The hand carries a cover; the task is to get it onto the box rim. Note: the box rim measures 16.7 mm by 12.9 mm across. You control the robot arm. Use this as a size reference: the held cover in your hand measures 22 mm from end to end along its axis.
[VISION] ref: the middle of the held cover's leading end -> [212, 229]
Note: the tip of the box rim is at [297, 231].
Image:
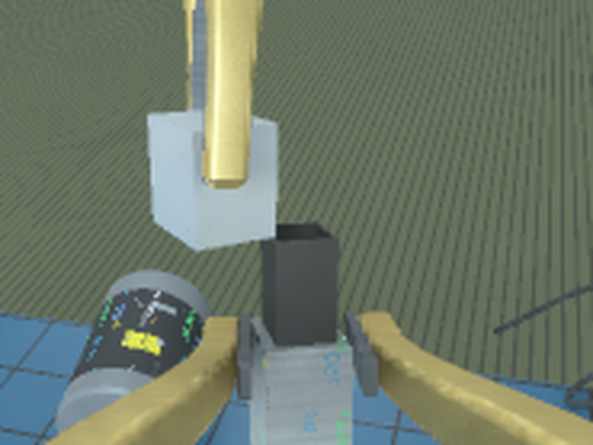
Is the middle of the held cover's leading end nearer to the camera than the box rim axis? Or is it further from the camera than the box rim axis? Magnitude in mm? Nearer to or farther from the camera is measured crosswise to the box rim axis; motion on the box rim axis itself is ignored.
Hard to tell from this view: probably between 7.0 mm nearer and 5.0 mm further. A closer look or another angle would help.
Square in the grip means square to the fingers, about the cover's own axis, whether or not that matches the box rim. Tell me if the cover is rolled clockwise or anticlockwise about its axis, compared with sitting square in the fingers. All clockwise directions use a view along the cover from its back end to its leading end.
Anticlockwise
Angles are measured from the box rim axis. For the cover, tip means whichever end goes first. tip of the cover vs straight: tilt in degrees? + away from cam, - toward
+5.0°
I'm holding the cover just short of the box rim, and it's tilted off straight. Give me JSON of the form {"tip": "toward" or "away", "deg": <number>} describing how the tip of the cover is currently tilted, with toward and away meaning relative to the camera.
{"tip": "away", "deg": 5.0}
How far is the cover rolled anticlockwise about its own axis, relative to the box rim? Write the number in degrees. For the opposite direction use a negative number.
19.6
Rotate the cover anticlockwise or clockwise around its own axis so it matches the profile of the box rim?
Clockwise
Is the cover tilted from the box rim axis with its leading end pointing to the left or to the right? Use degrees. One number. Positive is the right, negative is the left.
-1.2
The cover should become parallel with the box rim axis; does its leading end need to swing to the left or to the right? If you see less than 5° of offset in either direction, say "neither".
neither
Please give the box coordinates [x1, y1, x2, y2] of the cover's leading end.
[153, 211, 275, 252]
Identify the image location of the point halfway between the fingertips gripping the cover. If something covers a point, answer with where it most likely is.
[212, 173]
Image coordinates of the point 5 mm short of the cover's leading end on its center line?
[212, 206]
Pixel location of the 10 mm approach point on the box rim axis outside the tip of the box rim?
[297, 183]
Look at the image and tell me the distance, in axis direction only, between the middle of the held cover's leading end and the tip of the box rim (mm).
1.2
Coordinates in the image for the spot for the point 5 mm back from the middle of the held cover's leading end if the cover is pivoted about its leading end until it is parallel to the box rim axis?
[211, 205]
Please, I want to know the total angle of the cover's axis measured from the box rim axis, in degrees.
5.2
